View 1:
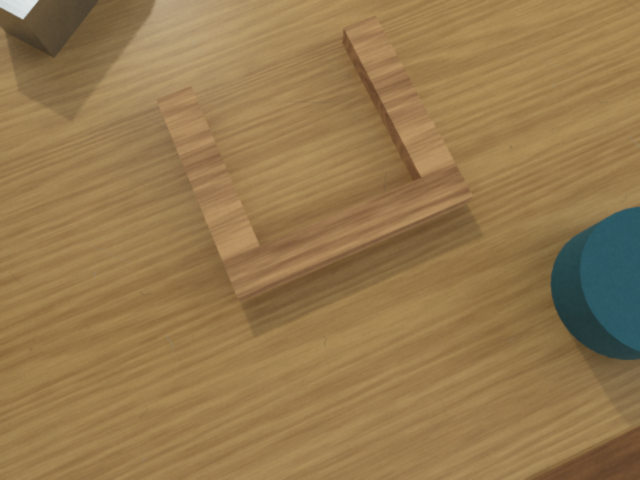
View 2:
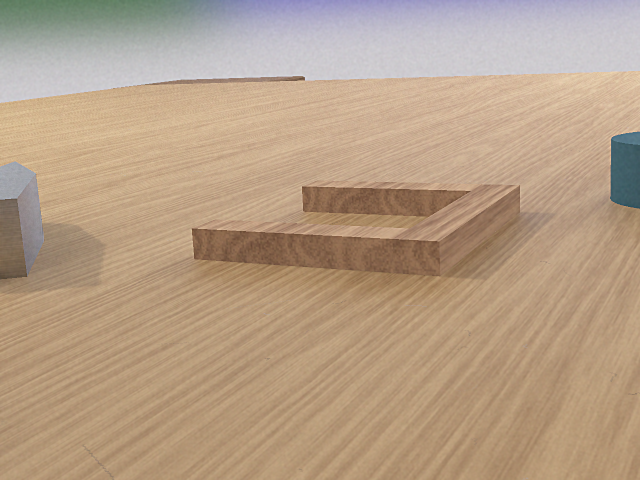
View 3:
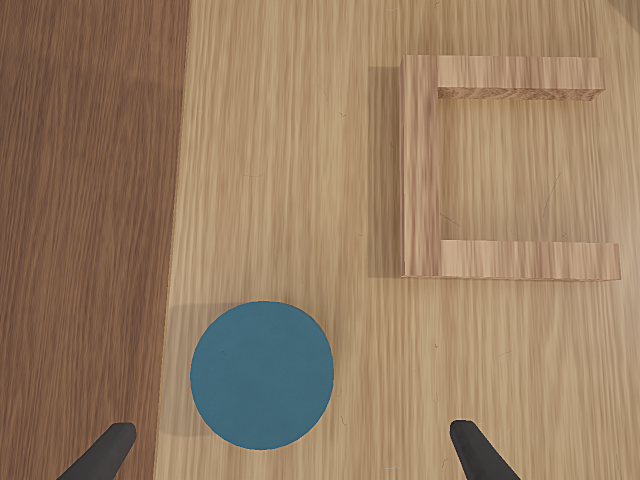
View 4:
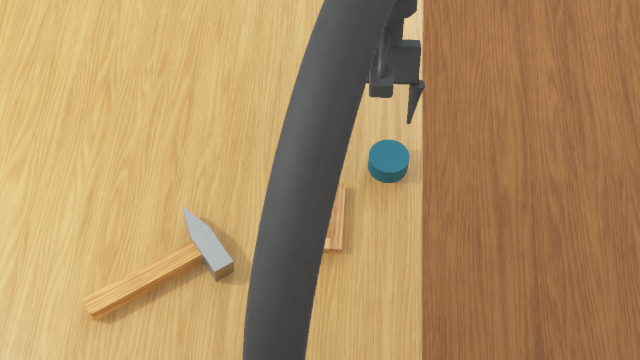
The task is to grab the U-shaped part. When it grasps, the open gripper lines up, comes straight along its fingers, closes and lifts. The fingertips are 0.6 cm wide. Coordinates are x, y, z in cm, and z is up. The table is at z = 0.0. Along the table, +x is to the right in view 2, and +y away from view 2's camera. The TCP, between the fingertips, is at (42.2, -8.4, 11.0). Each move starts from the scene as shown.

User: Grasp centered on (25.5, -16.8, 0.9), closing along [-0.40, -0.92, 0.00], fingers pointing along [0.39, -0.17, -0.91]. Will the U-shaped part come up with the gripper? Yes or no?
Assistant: Yes

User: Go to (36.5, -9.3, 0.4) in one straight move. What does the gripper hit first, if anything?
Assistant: The cylinder

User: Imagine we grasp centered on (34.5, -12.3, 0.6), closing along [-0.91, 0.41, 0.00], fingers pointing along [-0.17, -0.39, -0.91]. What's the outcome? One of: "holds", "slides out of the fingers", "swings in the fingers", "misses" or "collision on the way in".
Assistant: holds
